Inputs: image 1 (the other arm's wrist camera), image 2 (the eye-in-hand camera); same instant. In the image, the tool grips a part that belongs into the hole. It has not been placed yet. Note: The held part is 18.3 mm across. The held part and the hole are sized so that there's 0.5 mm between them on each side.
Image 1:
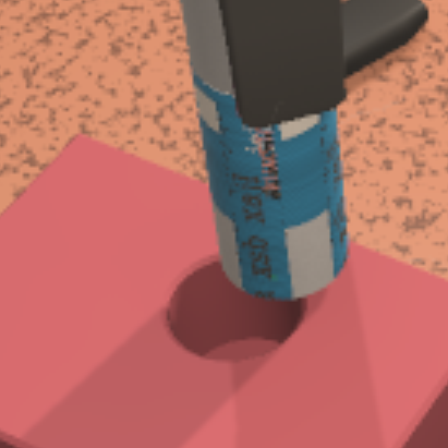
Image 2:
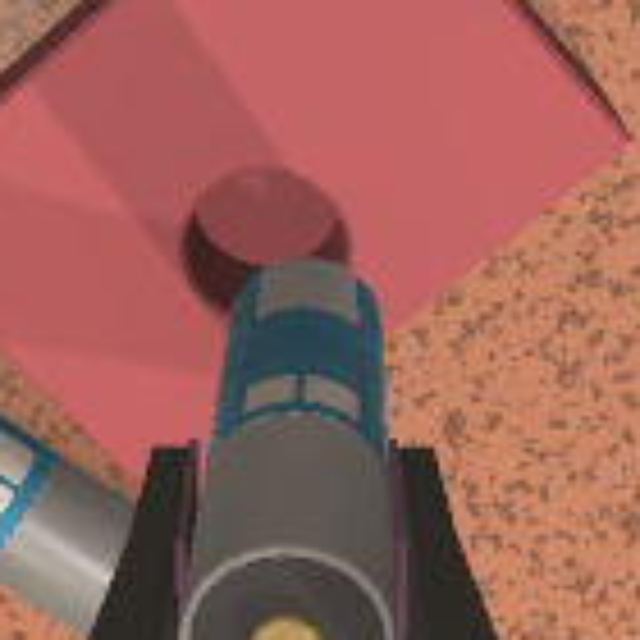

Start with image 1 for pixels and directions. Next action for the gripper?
Shift the part 8.1 mm left and 6.1 mm to the near side. Then slide it straight in.
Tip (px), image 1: (284, 252)
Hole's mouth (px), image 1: (234, 304)
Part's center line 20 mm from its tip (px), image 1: (273, 156)
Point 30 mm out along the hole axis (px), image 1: (210, 154)
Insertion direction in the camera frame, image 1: [0.03, 0.72, 0.69]
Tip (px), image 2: (306, 327)
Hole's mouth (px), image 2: (266, 249)
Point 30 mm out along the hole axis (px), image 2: (261, 356)
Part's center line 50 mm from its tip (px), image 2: (292, 549)
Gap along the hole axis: 2.6 mm
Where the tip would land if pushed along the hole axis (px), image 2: (305, 319)
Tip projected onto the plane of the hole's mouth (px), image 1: (286, 264)

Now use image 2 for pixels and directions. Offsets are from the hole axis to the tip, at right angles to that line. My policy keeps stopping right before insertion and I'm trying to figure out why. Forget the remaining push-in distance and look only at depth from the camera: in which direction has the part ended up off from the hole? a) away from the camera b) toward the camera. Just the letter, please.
a

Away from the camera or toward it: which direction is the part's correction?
Toward the camera.

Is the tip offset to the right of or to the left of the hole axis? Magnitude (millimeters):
Right, 4.8 mm
